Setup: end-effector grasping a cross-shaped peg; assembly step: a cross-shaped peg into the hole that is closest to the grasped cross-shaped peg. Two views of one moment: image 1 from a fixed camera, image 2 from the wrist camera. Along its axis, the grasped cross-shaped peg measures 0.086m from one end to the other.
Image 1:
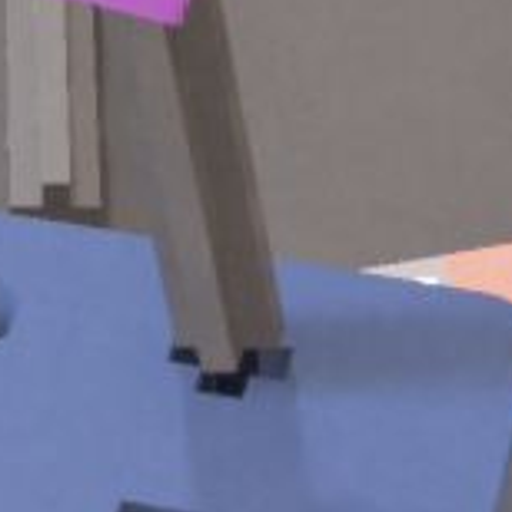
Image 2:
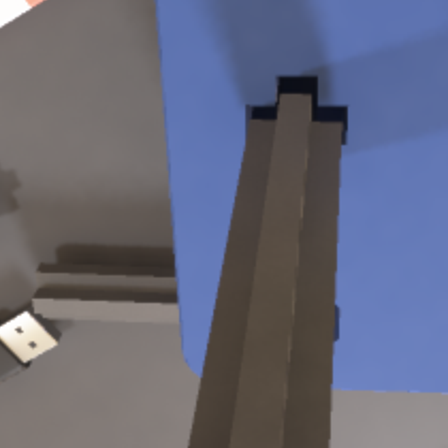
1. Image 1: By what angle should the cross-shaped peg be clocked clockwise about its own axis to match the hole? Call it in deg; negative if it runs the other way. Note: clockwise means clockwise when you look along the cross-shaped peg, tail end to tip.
-1

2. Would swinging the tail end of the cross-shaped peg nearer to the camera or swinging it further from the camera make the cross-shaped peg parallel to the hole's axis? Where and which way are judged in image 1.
Nearer

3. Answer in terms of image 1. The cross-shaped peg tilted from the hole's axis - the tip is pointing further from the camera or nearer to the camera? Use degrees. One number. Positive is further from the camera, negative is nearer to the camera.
-4

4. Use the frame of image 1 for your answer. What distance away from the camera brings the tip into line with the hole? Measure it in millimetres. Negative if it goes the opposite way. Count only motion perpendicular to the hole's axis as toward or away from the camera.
0.0

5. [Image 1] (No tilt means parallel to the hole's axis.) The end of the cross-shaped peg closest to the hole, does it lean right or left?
It leans right.

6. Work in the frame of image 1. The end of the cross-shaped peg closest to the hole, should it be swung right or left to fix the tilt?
It should be swung left.
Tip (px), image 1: (230, 337)
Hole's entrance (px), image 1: (230, 354)
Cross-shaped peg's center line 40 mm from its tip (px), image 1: (176, 80)
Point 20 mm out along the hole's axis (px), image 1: (236, 237)
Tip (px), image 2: (295, 134)
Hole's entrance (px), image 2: (296, 125)
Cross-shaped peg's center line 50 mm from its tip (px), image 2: (264, 413)
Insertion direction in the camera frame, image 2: [0.07, -0.51, 0.86]
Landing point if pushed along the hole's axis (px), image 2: (296, 126)
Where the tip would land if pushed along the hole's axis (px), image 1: (230, 354)
